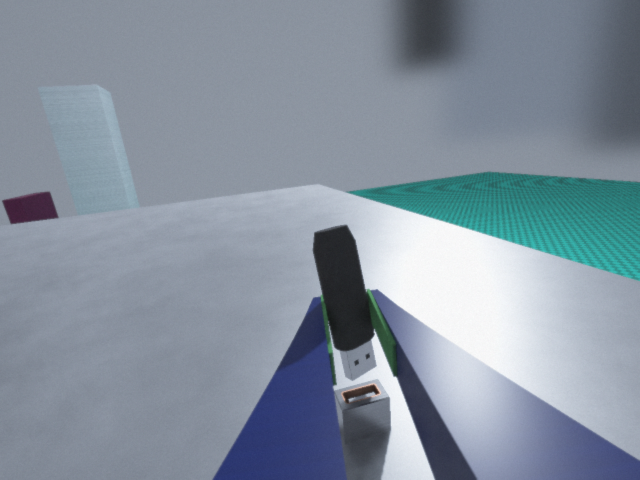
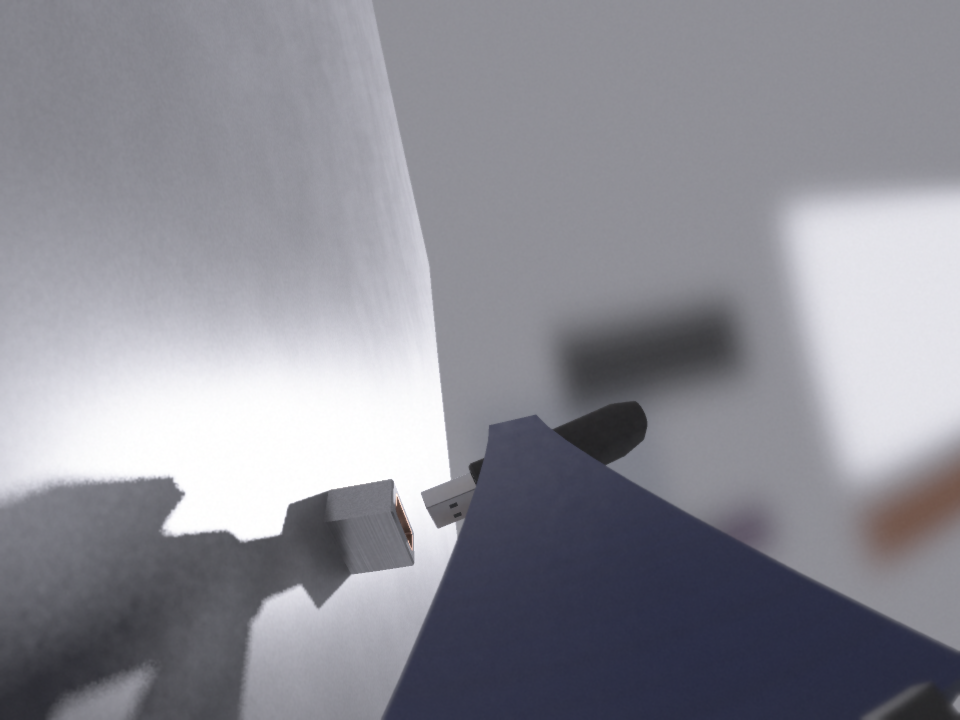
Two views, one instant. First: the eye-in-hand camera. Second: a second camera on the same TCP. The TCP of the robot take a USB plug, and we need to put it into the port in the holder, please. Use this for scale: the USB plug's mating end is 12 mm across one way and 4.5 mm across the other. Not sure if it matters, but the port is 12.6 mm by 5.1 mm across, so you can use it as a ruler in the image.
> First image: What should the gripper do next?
Swing the USB plug's tail end 8° right and 9° closer to the camera, pivoting on its leading end. Roll it 20° clockwise, as seen from its tail end. Shift the USB plug 1 mm left and 5 mm closer to the camera. Then guide it straight in.

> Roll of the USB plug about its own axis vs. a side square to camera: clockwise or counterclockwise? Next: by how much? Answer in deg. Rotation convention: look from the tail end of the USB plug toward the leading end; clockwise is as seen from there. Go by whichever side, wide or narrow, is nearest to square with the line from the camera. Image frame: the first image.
counterclockwise, 34°

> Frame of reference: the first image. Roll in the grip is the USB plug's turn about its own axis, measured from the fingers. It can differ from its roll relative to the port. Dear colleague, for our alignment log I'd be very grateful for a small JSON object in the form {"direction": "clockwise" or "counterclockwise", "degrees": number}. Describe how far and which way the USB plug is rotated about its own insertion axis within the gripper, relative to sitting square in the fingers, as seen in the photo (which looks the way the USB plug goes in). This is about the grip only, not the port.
{"direction": "counterclockwise", "degrees": 30}

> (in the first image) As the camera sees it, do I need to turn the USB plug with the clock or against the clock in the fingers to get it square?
with
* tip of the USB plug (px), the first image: (361, 371)
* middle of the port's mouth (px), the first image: (361, 393)
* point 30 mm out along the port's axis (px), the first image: (356, 319)
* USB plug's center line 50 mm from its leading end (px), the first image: (333, 239)
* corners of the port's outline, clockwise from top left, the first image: (341, 392), (374, 383), (380, 393), (346, 403)
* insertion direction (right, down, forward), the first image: [0.09, 0.95, 0.29]
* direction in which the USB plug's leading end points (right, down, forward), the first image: [0.21, 0.97, 0.12]
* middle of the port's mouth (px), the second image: (404, 522)
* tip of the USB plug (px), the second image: (428, 511)
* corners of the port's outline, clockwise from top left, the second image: (396, 494), (411, 533), (411, 549), (396, 511)
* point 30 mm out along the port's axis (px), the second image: (540, 495)
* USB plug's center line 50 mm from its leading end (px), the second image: (624, 427)
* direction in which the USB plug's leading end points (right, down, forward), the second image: [-0.92, 0.36, -0.15]
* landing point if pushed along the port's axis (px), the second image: (406, 515)
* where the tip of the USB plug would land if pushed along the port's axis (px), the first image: (362, 383)
